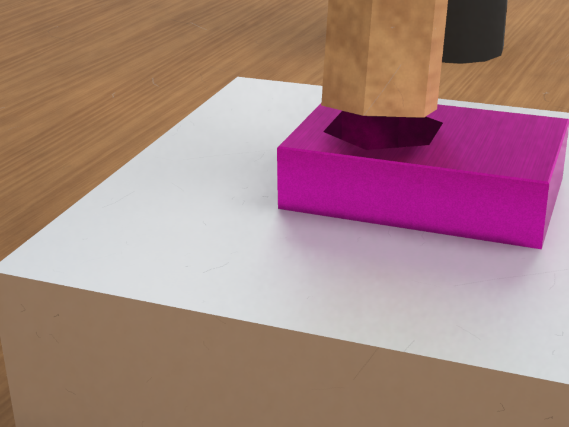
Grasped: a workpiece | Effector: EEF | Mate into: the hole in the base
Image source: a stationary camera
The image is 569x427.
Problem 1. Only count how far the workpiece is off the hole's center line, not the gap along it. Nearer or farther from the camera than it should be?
farther
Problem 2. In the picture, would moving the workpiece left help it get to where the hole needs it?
No
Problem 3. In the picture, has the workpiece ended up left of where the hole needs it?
Yes
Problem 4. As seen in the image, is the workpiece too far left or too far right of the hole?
Too far left
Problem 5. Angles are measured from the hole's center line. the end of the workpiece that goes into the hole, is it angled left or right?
left
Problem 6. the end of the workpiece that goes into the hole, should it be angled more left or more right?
right
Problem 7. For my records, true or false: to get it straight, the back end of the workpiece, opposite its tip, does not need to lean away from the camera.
True
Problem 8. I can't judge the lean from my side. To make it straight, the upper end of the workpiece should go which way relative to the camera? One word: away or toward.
toward
